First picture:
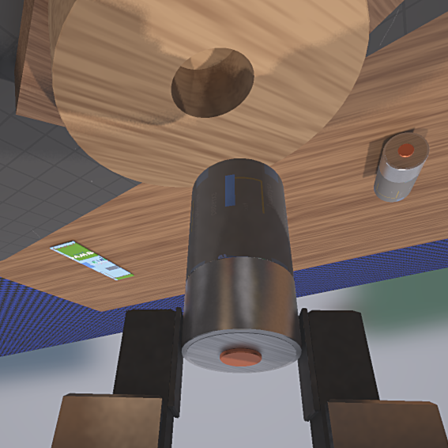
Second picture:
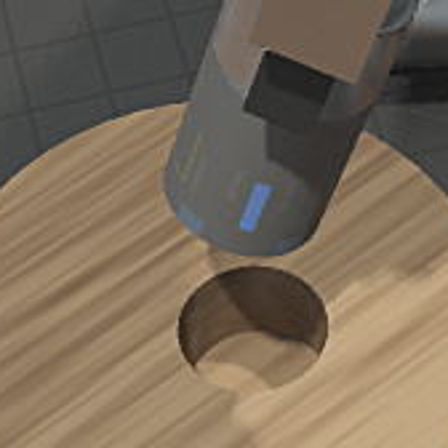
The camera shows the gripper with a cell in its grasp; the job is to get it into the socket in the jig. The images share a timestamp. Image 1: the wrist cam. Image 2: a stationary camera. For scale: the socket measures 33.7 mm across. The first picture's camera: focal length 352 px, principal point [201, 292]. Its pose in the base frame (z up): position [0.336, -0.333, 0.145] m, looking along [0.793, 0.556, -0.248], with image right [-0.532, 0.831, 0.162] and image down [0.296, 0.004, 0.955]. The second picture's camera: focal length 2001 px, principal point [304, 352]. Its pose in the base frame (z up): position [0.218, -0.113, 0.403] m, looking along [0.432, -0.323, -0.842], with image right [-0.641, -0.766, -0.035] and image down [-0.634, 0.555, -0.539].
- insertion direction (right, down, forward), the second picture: [0.03, 0.54, 0.84]
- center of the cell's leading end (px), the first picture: [237, 195]
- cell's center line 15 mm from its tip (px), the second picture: [262, 145]
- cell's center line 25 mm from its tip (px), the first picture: [238, 250]
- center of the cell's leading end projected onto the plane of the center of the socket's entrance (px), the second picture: [255, 330]

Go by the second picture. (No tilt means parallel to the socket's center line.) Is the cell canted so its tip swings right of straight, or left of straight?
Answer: Left
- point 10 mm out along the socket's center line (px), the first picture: [217, 107]
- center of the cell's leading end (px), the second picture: [242, 195]
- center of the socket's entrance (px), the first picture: [212, 86]
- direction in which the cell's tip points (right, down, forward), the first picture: [0.04, -0.86, 0.51]
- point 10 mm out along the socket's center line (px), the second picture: [250, 302]
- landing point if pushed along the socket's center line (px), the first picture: [214, 84]

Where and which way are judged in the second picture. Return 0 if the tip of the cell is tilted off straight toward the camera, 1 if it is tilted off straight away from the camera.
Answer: 0

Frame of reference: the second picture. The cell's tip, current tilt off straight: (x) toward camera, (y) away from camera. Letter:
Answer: x
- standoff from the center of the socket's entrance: 50 mm
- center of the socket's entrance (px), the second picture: [252, 327]
